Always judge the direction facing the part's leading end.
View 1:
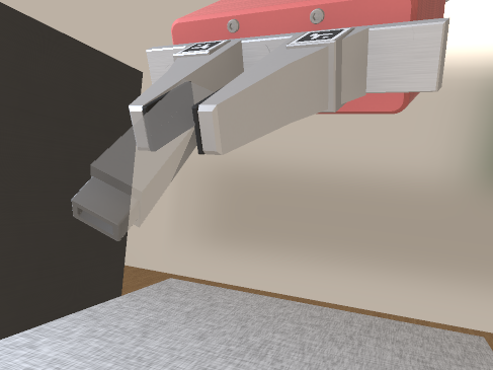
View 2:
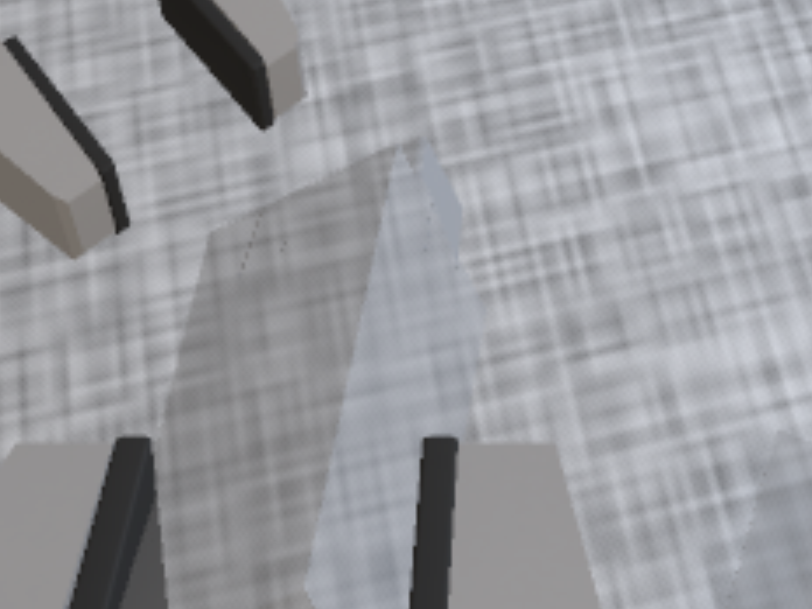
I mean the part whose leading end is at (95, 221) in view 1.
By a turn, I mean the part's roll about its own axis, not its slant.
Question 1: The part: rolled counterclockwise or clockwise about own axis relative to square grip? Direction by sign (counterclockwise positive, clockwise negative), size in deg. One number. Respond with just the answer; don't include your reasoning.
-26
